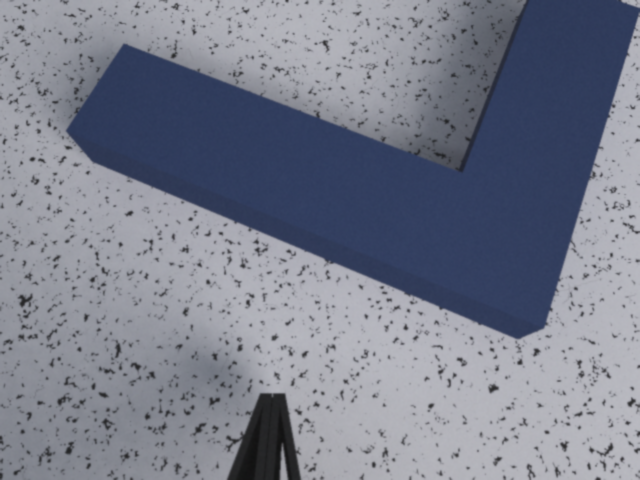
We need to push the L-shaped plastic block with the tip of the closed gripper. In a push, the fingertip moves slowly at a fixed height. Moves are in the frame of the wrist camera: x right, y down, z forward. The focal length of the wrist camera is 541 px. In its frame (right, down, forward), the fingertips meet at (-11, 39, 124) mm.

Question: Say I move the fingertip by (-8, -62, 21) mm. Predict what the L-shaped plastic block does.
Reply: It slides, and turns clockwise by about 15° (seen from above).

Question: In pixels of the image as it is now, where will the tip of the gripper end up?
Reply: (250, 155)

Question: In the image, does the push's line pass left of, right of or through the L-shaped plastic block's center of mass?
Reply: Left of it
